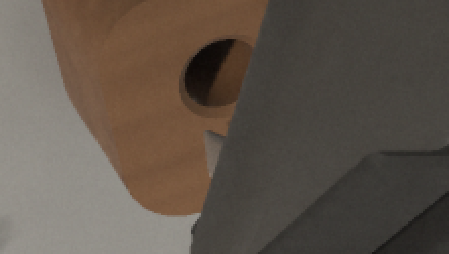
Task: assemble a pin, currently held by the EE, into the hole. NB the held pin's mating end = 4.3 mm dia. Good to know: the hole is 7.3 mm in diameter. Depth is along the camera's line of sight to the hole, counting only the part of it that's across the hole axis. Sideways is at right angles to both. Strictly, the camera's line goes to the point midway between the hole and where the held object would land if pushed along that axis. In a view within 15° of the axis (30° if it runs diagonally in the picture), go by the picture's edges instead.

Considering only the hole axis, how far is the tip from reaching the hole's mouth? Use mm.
3.9 mm

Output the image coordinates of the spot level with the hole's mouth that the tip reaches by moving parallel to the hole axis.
(192, 114)

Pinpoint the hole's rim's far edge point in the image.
(244, 100)

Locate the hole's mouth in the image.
(225, 76)

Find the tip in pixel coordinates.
(206, 132)

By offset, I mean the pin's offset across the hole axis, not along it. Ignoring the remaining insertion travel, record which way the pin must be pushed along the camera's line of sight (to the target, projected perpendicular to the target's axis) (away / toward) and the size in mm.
Toward, 1.2 mm

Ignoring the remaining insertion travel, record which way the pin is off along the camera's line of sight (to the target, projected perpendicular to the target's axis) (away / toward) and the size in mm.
Away, 1.2 mm
